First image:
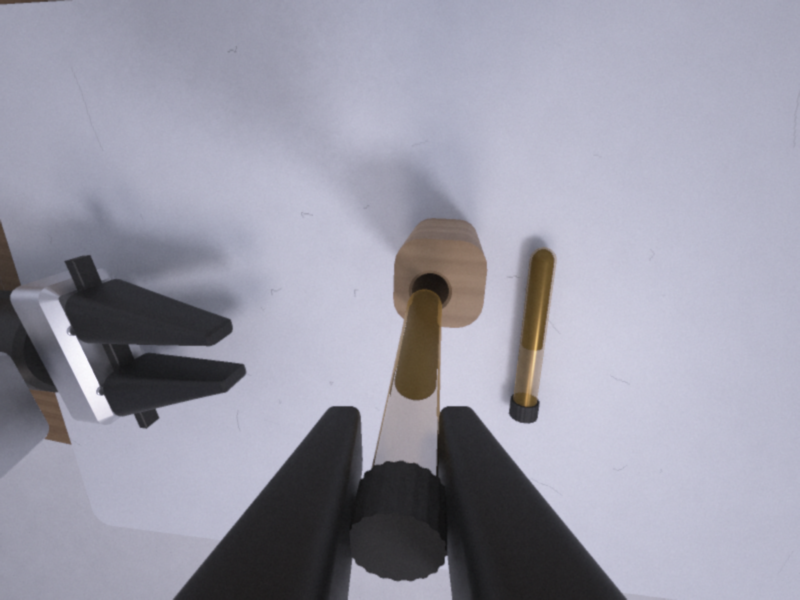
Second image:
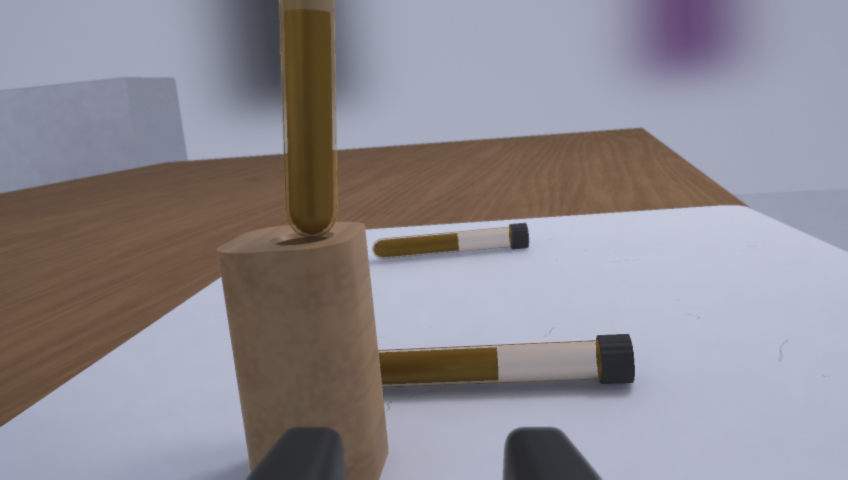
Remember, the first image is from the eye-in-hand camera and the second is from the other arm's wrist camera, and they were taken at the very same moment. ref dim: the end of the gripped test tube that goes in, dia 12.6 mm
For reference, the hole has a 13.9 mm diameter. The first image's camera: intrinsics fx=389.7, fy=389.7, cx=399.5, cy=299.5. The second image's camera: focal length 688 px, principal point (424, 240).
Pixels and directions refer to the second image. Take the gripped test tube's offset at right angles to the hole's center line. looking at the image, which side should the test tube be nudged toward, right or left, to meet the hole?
left
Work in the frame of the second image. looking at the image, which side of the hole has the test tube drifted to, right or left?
right
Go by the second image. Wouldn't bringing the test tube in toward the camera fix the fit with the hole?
No
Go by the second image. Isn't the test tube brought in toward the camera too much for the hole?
Yes
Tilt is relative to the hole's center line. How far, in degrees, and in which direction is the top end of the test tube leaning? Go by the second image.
6° to the right
